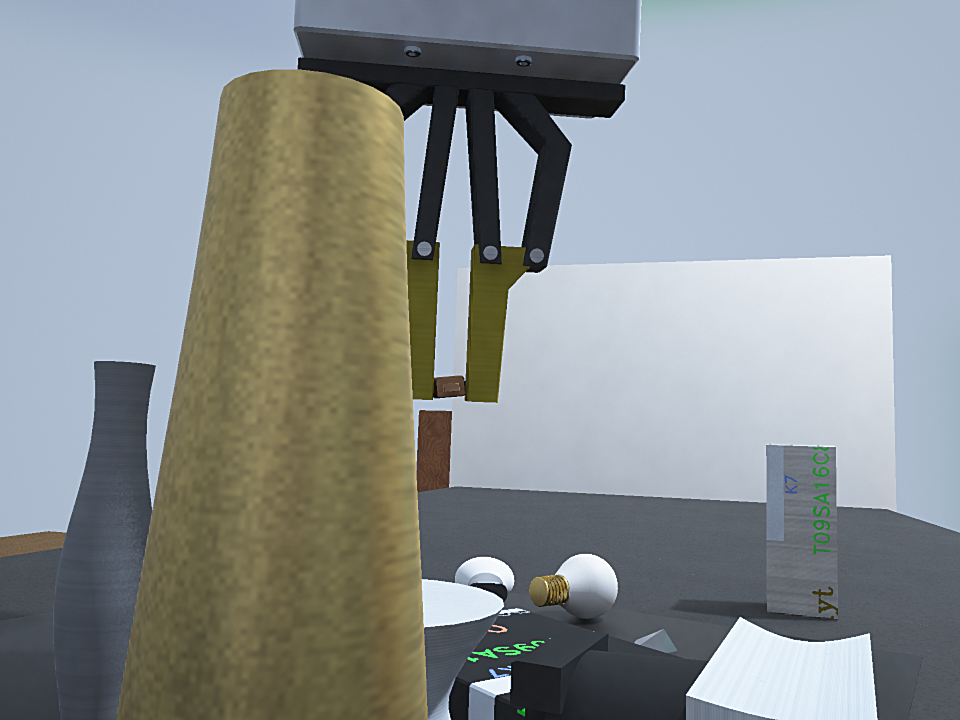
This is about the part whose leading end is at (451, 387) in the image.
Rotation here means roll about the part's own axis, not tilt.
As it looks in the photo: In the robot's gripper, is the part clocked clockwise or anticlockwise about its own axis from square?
anticlockwise
